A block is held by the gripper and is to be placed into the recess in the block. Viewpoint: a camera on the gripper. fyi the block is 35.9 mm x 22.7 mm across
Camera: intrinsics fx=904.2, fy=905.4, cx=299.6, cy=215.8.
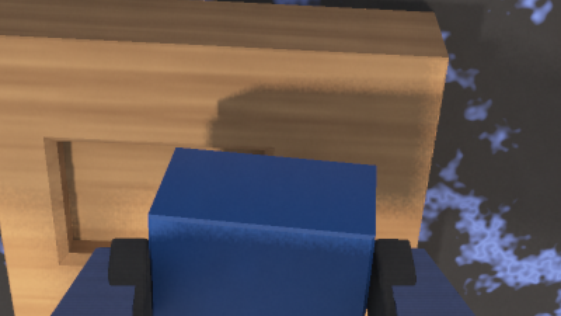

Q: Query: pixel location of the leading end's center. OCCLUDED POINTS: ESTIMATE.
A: x=273, y=208
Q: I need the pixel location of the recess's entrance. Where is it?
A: x=161, y=208
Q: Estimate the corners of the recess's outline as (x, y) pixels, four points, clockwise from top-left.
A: x=54, y=145, x=264, y=155, x=259, y=266, x=67, y=258
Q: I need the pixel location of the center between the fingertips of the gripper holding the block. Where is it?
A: x=261, y=265
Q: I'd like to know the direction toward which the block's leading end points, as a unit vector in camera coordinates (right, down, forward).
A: [0.08, -0.53, 0.85]
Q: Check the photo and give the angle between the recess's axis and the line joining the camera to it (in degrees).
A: 36
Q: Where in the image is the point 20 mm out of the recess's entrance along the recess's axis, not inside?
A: x=149, y=269
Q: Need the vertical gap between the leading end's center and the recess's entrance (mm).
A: 17.1
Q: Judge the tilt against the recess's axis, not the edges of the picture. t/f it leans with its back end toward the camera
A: true
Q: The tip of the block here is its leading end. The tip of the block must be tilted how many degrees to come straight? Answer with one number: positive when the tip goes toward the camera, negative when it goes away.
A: +3°
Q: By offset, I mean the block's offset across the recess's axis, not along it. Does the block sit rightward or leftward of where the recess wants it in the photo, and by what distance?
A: Rightward, 21.5 mm
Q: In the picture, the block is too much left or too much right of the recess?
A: Too much right
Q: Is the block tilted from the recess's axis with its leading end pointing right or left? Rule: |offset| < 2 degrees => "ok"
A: right
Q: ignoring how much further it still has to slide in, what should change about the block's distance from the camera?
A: make it farther
